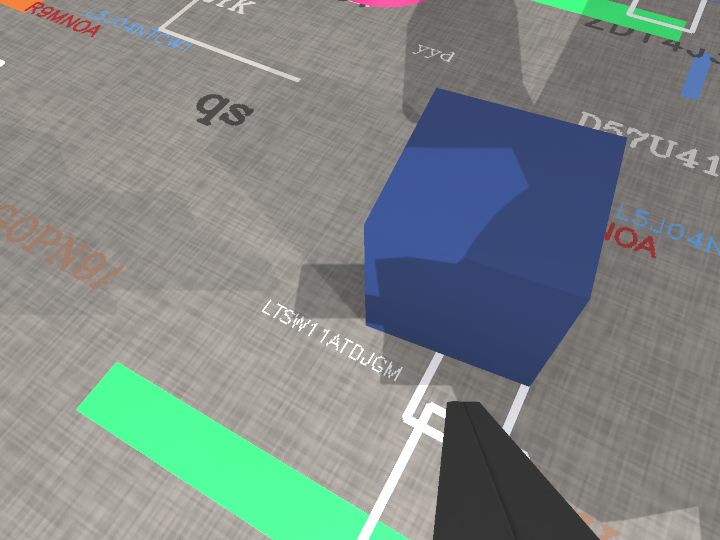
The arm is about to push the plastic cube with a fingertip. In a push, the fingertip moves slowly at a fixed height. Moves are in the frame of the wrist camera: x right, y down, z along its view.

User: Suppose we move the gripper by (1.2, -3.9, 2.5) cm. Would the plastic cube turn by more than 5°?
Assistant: No.
